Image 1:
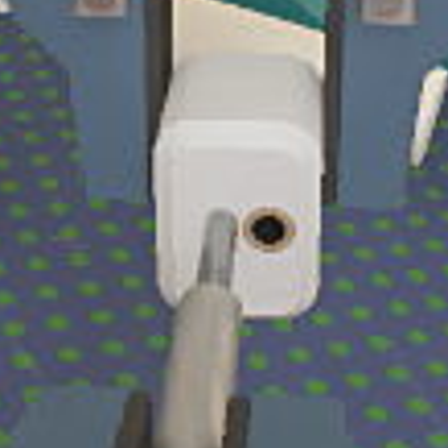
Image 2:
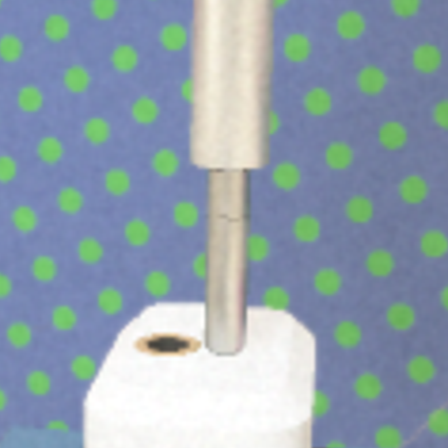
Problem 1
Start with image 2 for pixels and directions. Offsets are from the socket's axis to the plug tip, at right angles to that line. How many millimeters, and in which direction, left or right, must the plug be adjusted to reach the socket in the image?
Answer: 5 mm, left
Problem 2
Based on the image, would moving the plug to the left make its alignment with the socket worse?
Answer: No
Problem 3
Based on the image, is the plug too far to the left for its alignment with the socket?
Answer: No
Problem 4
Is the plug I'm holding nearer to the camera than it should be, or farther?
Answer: It's nearer than it should be.
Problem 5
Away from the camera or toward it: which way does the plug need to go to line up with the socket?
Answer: away
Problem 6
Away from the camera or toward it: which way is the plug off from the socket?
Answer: toward
